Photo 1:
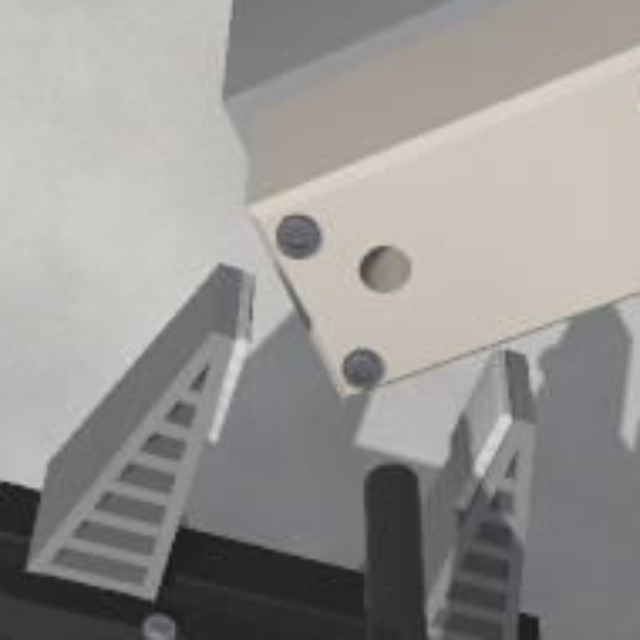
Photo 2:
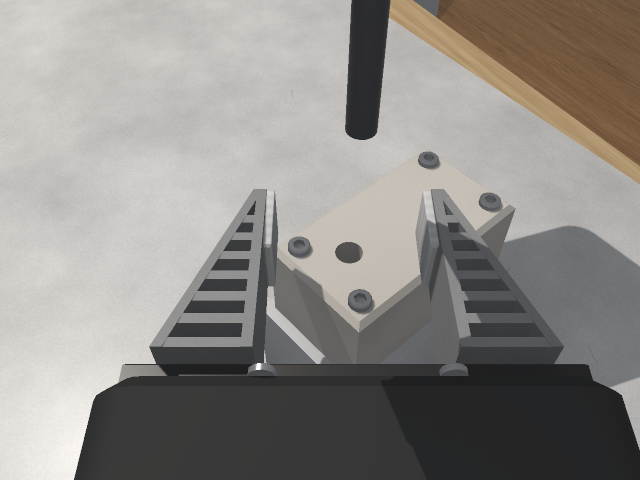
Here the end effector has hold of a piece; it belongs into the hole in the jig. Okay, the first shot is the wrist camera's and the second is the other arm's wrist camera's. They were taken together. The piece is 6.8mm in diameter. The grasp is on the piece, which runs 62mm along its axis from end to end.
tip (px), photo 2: (361, 129)
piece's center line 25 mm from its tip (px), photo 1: (397, 632)
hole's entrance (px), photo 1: (385, 269)
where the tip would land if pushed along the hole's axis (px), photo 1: (384, 285)
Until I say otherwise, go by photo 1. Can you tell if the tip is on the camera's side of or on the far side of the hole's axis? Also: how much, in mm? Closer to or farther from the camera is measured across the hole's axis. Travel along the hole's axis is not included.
far side, 2.5 mm
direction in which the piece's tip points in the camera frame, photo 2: [-0.01, 0.64, 0.77]
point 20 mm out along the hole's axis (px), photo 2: (352, 199)
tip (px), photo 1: (391, 485)
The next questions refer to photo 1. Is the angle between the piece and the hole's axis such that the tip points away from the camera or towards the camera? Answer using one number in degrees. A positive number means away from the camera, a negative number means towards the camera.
-1
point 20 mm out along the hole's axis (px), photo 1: (388, 354)
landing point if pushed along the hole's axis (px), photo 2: (352, 259)
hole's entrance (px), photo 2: (349, 252)
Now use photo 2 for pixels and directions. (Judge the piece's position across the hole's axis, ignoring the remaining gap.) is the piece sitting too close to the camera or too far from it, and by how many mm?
too close to the camera, 2.3 mm
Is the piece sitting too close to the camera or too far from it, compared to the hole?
Too close
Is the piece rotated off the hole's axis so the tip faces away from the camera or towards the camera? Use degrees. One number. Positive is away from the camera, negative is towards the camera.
1
